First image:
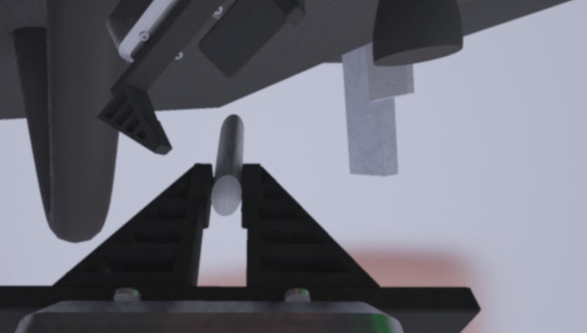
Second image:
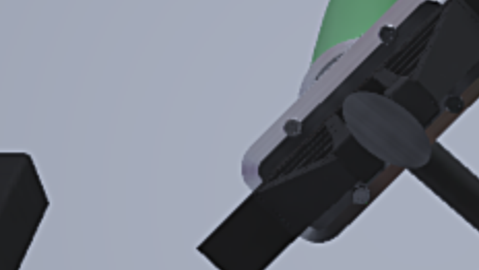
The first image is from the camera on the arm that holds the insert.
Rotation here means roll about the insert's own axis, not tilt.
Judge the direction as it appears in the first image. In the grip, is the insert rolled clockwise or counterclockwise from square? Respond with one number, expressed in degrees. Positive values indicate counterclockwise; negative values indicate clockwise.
-8
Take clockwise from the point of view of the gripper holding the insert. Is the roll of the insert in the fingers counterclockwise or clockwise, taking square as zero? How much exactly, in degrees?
Clockwise, 8 degrees
